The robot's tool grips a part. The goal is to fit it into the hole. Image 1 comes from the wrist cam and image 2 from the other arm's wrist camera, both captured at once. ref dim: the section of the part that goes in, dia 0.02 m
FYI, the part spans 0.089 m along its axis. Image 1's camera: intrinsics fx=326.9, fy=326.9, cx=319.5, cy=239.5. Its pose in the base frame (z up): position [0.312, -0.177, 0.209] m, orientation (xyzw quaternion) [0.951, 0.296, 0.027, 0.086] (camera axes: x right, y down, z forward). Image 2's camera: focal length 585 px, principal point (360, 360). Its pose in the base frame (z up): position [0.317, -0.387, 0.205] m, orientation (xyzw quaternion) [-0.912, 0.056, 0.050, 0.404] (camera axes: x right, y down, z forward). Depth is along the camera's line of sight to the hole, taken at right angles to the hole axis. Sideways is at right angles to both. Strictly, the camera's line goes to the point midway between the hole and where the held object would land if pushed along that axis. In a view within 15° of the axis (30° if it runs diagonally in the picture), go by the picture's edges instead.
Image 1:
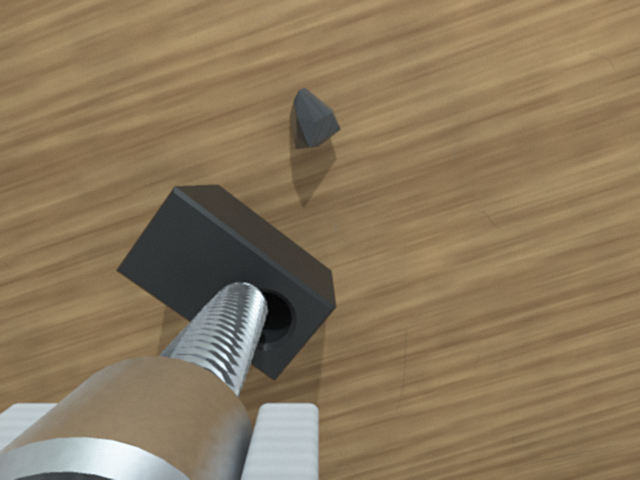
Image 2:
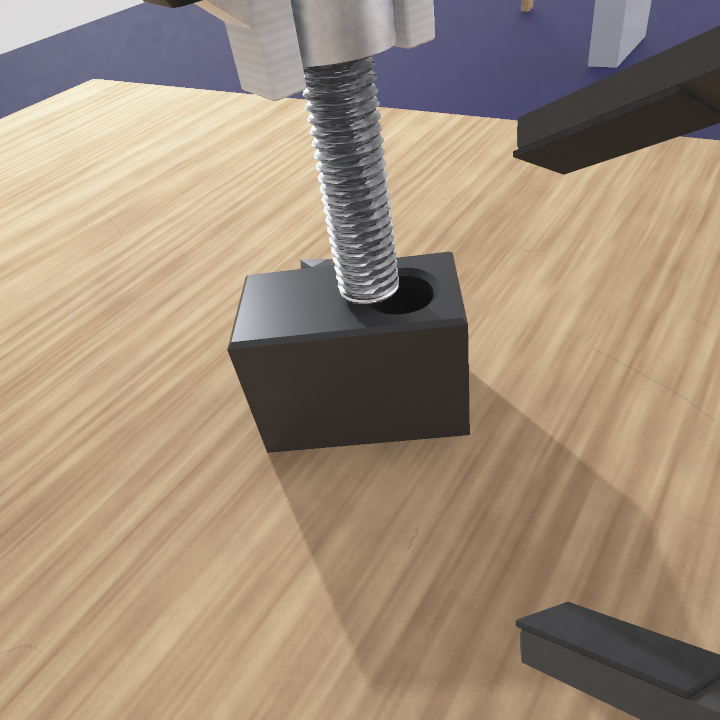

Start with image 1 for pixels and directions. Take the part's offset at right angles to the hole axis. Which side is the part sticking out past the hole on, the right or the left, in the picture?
left
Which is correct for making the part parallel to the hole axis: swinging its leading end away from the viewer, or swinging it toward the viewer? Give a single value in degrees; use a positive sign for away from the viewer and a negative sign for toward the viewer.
-4
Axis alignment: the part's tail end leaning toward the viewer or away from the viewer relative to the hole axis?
toward
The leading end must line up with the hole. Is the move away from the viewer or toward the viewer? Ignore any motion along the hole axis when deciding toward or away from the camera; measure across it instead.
away
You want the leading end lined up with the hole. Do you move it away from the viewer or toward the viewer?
away
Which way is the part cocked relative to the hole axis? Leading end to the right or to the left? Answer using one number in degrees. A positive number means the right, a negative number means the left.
-1
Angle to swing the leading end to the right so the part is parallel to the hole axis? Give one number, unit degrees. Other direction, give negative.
1
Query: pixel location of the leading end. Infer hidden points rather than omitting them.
(240, 307)
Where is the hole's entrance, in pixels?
(263, 320)
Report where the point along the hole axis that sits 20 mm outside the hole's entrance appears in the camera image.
(252, 346)
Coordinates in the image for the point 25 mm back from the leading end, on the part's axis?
(224, 334)
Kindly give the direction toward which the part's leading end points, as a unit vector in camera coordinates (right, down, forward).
[-0.05, -0.12, 0.99]
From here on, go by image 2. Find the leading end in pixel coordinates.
(369, 288)
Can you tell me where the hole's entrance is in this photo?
(400, 289)
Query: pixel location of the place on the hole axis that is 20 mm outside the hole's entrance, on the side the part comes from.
(394, 235)
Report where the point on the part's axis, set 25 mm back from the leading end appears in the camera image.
(358, 216)
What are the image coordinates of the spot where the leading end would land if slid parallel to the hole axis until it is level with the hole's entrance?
(370, 293)
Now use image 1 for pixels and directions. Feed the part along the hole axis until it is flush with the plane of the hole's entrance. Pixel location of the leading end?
(242, 305)
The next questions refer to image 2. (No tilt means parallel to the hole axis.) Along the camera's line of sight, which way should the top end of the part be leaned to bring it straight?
Toward the camera
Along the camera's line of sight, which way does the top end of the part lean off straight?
Away from the camera
